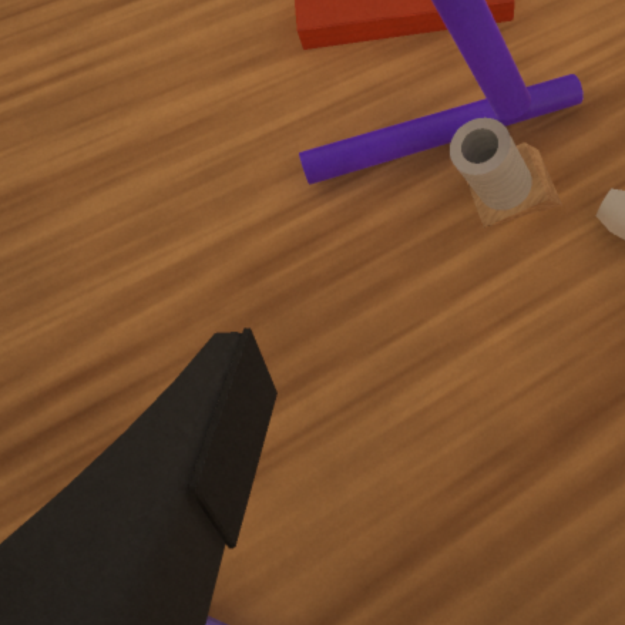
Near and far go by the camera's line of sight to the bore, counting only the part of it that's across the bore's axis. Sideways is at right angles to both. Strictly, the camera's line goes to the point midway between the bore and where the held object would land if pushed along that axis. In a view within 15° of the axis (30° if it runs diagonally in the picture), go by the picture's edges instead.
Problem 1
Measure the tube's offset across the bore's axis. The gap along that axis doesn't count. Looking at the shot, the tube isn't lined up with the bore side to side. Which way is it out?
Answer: Right

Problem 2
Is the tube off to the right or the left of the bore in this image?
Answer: The right

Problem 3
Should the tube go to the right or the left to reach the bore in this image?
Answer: The left

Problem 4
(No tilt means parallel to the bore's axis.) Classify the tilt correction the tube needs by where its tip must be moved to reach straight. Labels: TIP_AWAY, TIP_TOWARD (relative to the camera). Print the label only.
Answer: TIP_AWAY

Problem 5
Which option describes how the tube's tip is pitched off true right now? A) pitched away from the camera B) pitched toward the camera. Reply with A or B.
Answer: B

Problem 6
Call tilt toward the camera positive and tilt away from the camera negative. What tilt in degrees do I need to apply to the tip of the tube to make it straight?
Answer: -11°

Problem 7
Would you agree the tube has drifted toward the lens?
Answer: No

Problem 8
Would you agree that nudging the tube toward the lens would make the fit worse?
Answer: No
